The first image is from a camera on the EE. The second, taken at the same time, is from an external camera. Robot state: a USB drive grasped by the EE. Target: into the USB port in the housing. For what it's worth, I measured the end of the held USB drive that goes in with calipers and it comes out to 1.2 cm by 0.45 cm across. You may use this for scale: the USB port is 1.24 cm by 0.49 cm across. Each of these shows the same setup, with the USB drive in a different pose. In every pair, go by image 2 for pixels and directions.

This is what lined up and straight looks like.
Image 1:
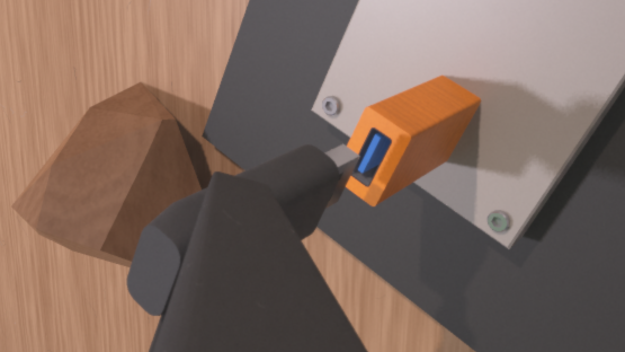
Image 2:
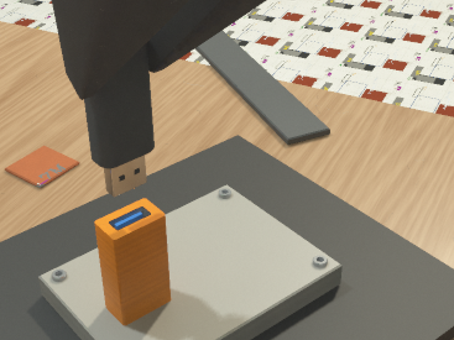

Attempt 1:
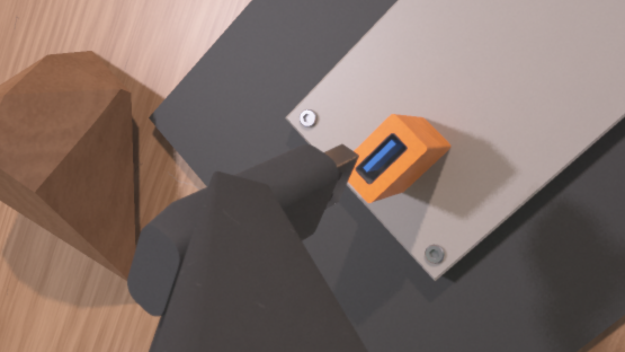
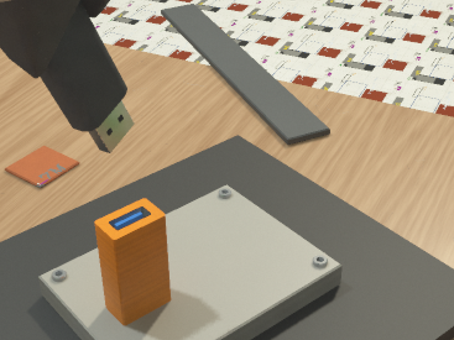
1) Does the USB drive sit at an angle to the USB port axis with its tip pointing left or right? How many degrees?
Right, 19 deg
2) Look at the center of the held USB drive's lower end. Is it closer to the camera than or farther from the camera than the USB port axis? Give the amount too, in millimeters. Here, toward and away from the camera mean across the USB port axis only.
Closer, 2 mm
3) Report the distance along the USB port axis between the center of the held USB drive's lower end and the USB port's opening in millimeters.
31 mm

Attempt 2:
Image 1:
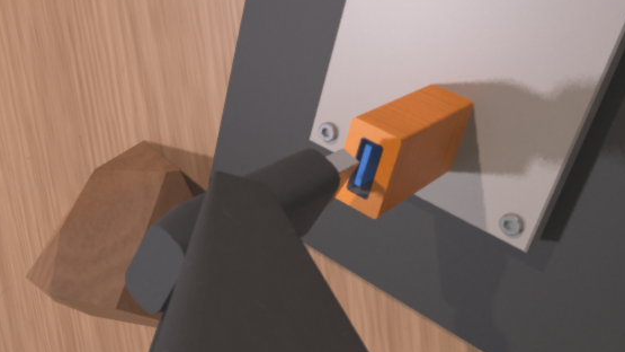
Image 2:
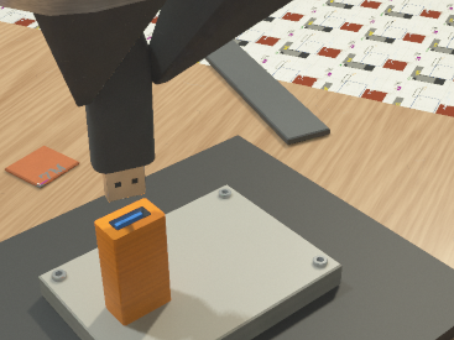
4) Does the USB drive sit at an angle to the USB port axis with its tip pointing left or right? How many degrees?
Left, 2 deg
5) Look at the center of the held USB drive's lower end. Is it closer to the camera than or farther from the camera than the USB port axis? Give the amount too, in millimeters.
Farther, 1 mm
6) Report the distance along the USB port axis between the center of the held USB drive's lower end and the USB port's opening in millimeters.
8 mm

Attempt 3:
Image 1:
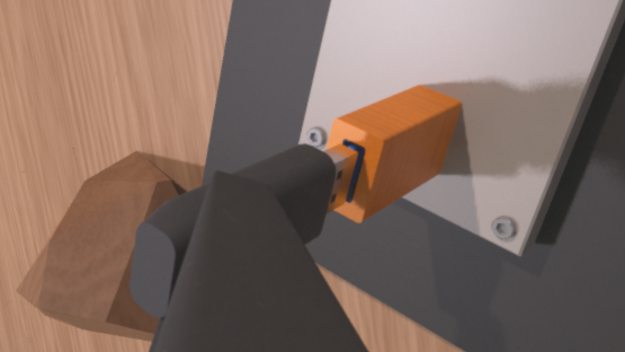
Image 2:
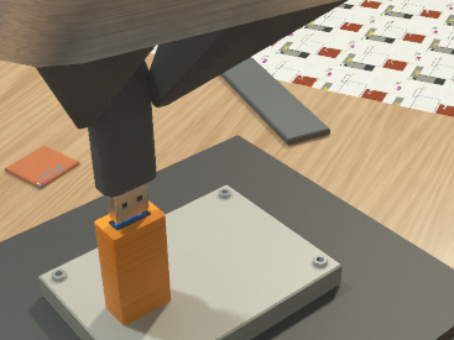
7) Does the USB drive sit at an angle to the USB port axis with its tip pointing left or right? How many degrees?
0 deg
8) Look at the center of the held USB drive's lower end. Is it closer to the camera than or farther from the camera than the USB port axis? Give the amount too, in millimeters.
0 mm
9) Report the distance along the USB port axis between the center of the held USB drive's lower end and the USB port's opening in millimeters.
2 mm

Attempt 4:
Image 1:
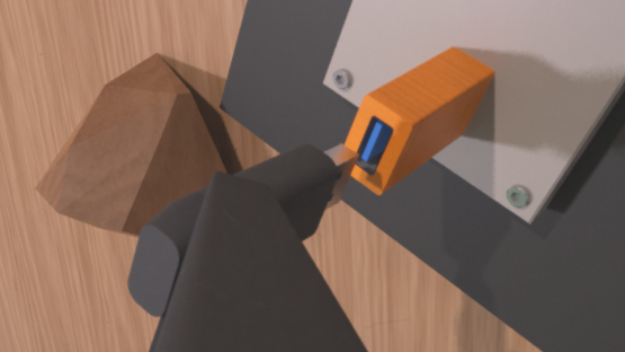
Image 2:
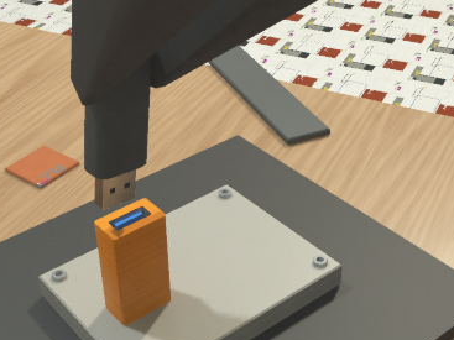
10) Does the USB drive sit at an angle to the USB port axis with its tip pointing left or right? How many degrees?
Left, 7 deg
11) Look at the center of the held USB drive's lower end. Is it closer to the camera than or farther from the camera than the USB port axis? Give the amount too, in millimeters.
Closer, 1 mm
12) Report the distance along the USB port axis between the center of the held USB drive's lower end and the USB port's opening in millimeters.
8 mm
